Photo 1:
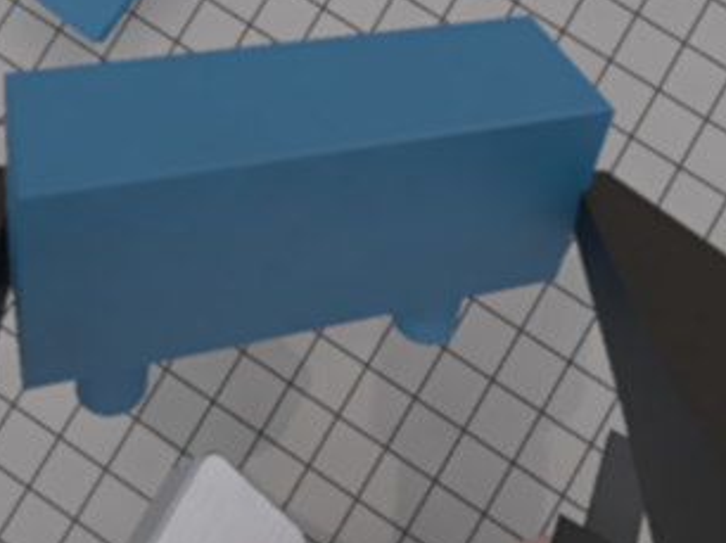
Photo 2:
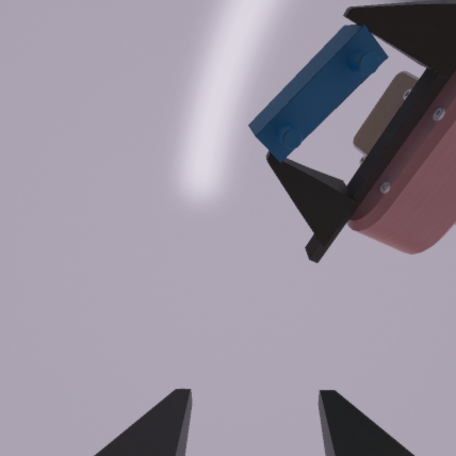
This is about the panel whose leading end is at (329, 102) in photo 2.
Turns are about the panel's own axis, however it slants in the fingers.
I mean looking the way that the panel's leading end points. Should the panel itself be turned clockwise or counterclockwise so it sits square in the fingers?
clockwise
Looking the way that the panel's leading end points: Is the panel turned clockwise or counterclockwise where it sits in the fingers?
counterclockwise
